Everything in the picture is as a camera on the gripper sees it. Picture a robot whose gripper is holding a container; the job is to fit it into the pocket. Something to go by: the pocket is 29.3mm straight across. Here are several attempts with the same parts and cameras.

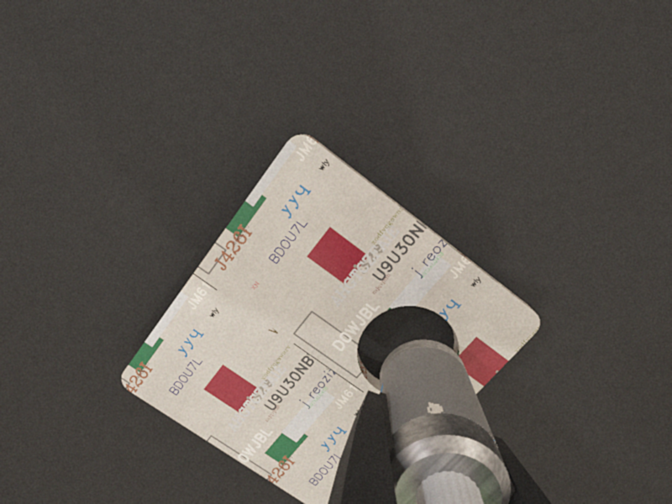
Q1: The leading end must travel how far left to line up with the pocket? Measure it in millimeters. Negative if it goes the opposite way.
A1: 2.1

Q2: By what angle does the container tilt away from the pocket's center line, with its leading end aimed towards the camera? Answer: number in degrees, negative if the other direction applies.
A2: -2

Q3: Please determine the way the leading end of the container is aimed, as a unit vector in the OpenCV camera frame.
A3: [0.08, -0.24, 0.97]

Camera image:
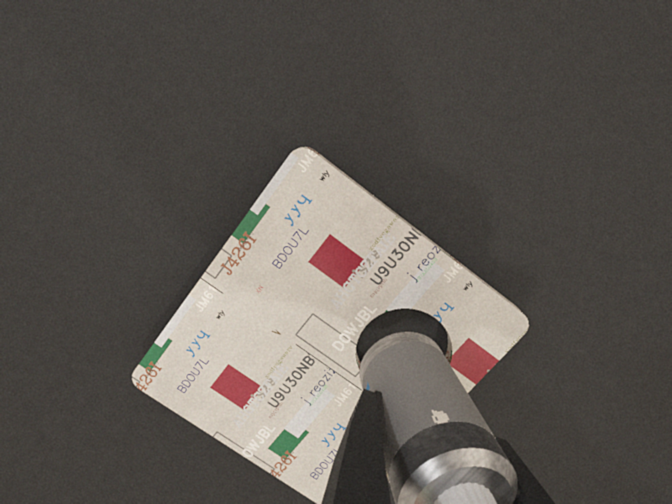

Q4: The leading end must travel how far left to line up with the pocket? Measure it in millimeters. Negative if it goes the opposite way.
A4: -1.8

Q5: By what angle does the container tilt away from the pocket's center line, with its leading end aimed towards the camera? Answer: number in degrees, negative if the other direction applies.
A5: 7

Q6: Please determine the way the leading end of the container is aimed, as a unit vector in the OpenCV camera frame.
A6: [-0.13, -0.35, 0.93]

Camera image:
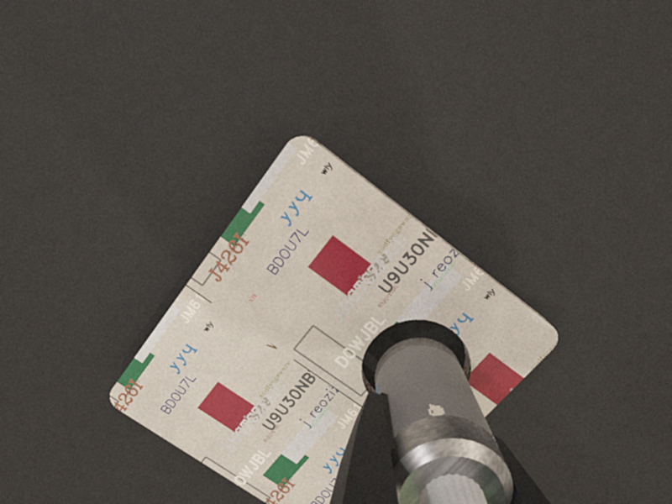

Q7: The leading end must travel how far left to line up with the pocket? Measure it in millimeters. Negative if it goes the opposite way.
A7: 0.0

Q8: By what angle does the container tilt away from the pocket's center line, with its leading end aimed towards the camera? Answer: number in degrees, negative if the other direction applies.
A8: 0

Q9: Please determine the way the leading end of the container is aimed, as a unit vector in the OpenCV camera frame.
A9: [0.03, -0.26, 0.96]
